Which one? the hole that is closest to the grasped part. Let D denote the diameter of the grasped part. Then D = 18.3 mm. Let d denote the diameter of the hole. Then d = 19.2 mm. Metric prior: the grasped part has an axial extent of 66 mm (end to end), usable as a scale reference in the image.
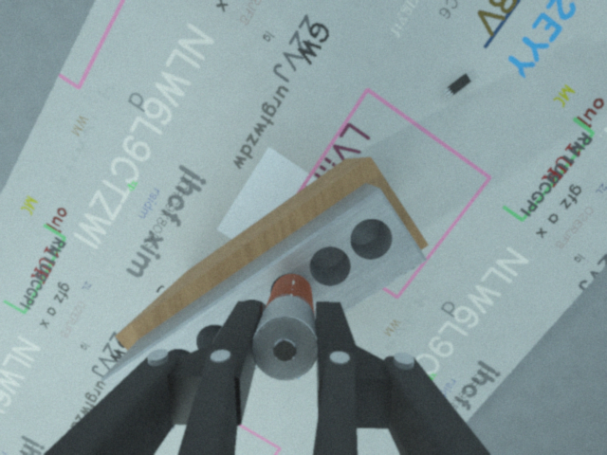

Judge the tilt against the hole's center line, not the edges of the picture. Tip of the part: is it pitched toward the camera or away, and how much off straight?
Away, 8°
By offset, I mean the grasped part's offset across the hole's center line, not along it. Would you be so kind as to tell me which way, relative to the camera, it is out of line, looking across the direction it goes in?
Toward the camera
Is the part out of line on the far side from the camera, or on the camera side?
On the camera side, 1.6 mm.
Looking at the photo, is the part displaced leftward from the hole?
No
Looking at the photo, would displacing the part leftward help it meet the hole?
Yes
